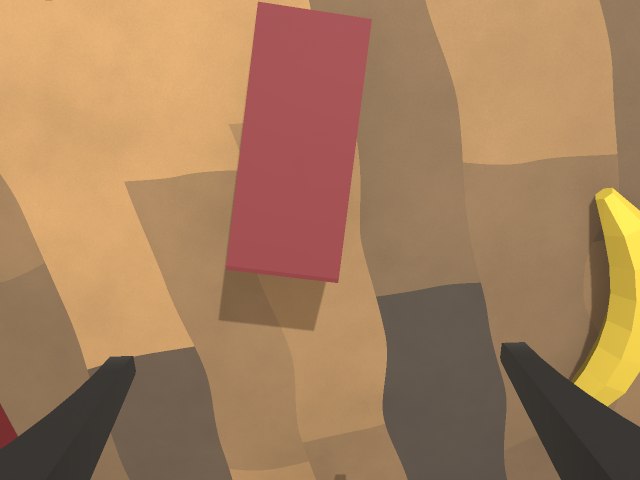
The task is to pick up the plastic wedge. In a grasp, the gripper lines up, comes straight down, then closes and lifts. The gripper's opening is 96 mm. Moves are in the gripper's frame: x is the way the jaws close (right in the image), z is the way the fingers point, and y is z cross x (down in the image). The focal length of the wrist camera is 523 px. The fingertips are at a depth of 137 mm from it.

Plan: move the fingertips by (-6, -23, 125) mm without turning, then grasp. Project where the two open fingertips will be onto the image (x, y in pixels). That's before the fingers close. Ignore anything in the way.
(196, 168) and (400, 162)

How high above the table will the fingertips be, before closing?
11 mm

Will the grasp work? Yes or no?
Yes
